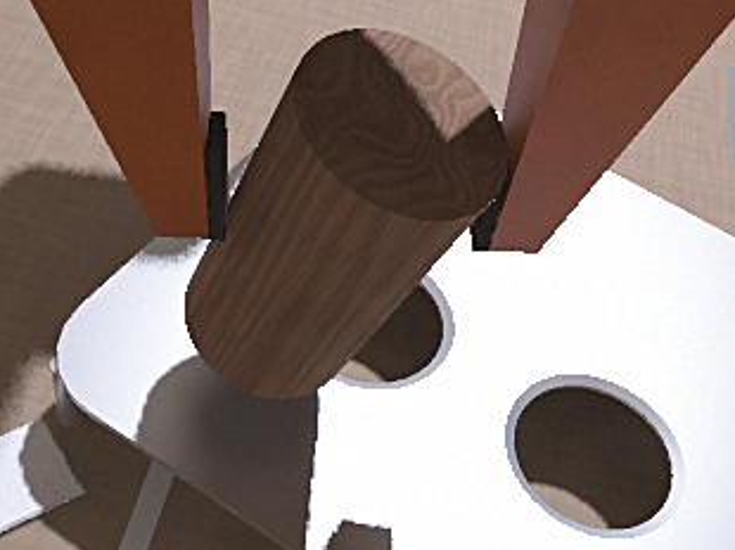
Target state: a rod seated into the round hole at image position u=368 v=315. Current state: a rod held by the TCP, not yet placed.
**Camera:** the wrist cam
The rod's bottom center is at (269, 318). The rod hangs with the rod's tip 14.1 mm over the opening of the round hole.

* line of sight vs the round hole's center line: 39 degrees
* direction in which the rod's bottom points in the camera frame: [-0.37, 0.45, 0.81]
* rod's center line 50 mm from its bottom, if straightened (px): (309, 76)

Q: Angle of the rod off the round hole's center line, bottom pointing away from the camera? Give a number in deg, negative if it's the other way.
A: 5

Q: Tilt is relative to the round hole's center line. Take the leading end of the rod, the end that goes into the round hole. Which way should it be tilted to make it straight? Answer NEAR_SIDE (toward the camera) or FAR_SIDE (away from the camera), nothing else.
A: NEAR_SIDE
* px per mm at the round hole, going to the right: 5.4
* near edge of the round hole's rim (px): (356, 378)

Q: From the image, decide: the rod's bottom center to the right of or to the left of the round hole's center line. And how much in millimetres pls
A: left, 17 mm

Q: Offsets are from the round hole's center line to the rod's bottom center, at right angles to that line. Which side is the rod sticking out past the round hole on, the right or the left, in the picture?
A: left

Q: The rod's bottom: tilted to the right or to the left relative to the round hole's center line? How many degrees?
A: left, 14 degrees

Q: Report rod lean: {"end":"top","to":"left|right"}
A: {"end":"top","to":"right"}
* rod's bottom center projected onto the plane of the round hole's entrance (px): (261, 366)

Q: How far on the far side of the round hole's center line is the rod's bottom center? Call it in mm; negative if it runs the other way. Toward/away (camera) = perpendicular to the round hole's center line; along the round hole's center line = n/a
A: -17

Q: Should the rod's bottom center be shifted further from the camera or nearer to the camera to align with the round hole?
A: further
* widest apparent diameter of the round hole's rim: 155 px
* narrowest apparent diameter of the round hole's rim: 121 px
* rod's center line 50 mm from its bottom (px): (398, 129)
